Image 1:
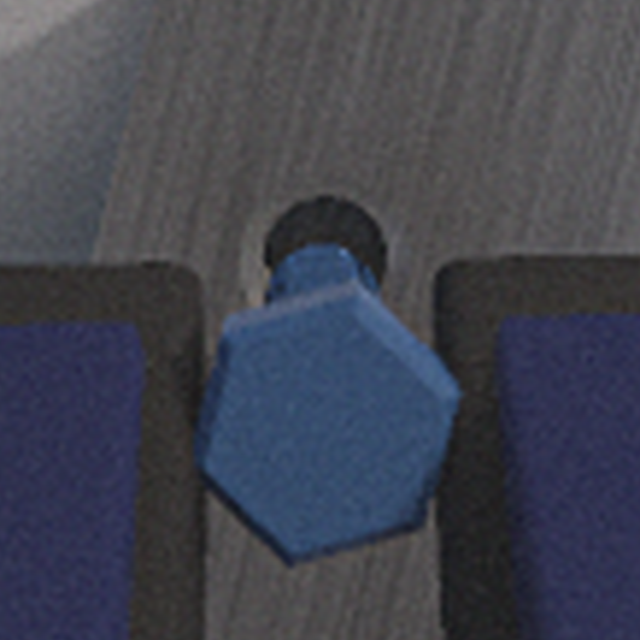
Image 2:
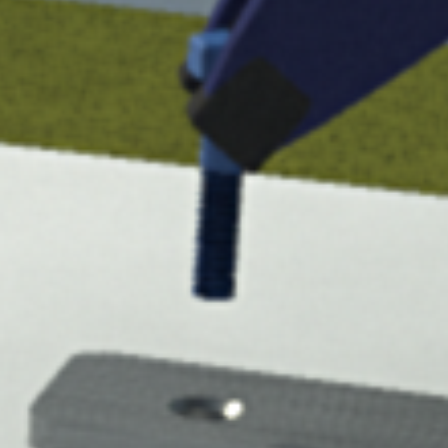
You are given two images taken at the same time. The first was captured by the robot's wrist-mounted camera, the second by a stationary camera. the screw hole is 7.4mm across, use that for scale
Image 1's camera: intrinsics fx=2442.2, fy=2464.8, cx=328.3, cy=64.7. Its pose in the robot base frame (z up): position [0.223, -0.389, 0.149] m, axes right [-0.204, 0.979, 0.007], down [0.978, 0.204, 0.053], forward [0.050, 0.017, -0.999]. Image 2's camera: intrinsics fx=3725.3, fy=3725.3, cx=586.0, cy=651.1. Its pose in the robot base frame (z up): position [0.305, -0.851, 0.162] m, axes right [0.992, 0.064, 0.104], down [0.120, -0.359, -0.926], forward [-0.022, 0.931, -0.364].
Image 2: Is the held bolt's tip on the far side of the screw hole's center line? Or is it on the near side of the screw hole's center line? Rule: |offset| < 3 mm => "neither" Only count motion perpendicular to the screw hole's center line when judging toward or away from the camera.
neither
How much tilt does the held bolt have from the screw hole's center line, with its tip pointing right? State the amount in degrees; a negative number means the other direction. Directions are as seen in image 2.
0
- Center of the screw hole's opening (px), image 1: (325, 262)
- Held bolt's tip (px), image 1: (321, 300)
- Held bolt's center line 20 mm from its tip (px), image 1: (322, 369)
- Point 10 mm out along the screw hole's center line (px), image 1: (326, 286)
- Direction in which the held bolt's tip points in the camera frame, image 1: [0.00, -0.05, 1.00]
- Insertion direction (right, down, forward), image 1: [-0.01, -0.05, 1.00]
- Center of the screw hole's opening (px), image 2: (205, 408)
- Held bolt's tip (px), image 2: (213, 295)
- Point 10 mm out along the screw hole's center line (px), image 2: (210, 336)
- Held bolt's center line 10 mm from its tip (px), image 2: (218, 221)
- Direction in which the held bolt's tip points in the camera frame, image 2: [-0.10, 0.92, 0.37]
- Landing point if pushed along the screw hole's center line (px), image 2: (205, 409)
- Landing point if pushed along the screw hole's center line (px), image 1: (320, 260)
